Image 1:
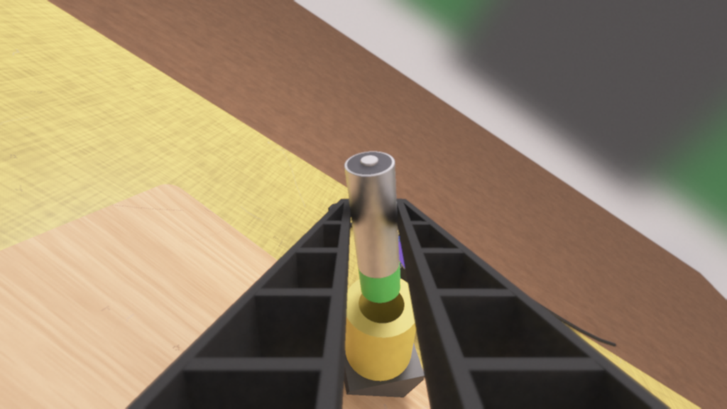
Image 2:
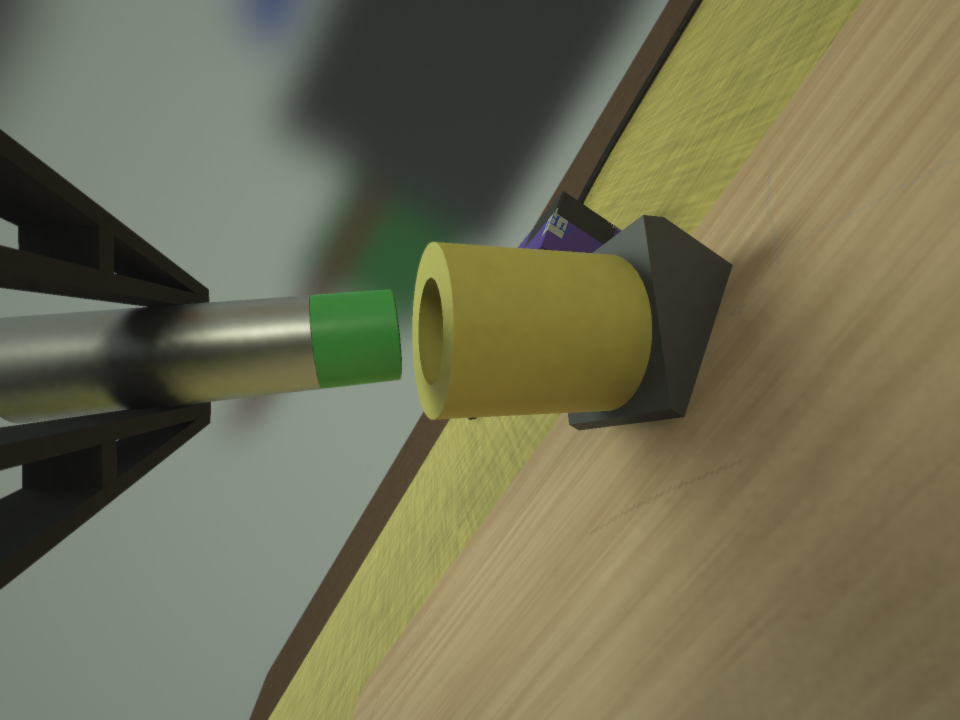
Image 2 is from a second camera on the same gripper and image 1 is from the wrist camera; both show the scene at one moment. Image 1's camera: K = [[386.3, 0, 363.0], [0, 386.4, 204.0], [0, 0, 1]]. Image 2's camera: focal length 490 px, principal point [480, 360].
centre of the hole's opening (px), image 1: [381, 303]
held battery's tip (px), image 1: [380, 287]
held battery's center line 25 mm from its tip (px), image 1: [376, 246]
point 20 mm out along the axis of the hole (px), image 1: [383, 275]
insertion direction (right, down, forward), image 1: [-0.01, 0.76, 0.65]
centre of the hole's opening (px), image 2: [429, 331]
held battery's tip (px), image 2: [396, 334]
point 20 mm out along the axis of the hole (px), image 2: [323, 330]
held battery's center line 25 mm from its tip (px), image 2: [264, 347]
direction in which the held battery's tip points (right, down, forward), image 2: [0.97, -0.11, 0.23]
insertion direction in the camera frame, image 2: [0.95, -0.01, 0.33]
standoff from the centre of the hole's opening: 5.8 mm
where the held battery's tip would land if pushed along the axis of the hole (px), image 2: [424, 335]
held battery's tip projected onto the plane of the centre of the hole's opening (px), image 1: [380, 295]
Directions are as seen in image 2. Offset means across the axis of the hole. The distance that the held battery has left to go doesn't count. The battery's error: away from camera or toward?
Away from the camera.
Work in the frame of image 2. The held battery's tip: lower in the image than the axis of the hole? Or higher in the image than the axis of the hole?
lower
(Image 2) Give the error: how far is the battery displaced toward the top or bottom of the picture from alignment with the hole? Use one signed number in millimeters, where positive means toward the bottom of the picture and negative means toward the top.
+0.7 mm
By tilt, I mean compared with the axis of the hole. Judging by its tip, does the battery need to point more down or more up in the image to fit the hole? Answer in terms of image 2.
down
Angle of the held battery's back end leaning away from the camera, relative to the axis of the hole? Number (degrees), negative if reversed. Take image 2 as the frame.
5
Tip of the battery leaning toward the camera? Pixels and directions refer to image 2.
Yes
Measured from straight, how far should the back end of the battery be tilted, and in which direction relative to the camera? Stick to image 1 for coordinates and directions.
5°, toward the camera
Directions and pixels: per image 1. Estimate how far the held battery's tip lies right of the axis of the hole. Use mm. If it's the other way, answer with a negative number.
-0.9
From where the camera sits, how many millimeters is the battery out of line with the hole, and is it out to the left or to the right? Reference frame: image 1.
0.9 mm, to the left
